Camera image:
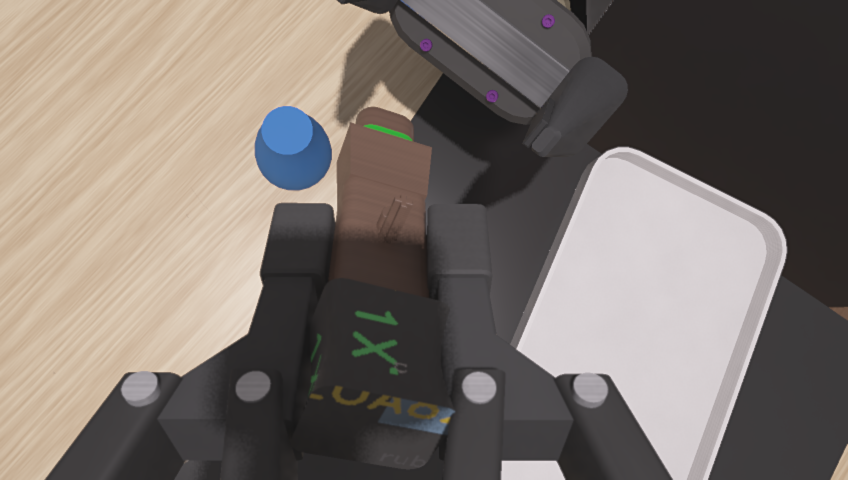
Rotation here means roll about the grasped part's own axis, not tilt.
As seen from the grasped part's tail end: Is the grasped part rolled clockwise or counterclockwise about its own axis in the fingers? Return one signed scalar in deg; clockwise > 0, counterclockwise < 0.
+20
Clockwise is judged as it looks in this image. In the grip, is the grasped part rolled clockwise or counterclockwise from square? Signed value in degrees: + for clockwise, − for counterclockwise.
+20
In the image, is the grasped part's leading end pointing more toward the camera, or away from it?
away
